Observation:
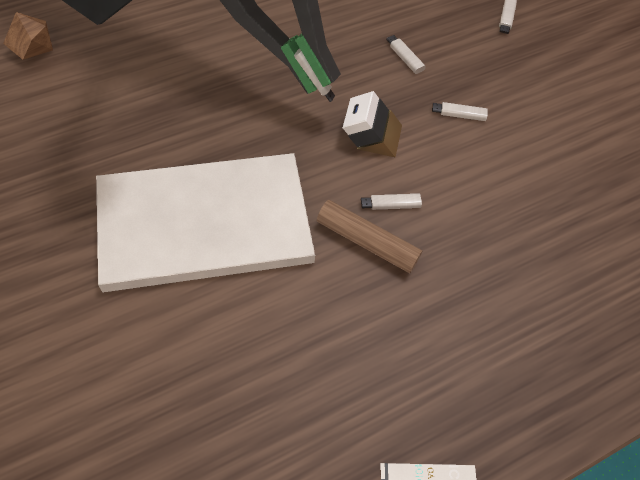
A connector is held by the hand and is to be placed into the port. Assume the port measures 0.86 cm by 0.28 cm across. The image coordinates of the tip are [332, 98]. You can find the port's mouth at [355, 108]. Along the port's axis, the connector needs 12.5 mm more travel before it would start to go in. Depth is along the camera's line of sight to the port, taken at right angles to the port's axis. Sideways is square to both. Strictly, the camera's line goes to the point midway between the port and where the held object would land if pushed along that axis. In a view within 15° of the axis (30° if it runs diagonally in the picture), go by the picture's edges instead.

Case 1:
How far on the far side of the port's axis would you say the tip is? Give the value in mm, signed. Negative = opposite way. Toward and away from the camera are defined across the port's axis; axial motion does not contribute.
10.4

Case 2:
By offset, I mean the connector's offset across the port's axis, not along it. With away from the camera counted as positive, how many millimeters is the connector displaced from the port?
10.4 mm

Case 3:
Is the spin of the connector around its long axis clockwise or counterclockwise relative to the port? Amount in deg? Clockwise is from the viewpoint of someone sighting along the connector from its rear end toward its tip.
Hard to tell from this view: somewhere between 16° clockwise and 20° counterclockwise. I'd look again from closer, or from another side.

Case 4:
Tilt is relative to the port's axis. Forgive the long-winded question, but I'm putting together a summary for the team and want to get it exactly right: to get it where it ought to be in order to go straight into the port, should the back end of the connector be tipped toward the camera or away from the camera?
Toward

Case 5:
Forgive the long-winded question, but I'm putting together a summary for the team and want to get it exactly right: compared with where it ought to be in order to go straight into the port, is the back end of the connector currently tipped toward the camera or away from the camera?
Away
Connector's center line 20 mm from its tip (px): [316, 76]
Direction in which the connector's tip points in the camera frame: [0.57, 0.68, 0.47]
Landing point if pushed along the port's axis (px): [341, 110]
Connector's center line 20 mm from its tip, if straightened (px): [316, 79]
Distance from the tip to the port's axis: 13.3 mm
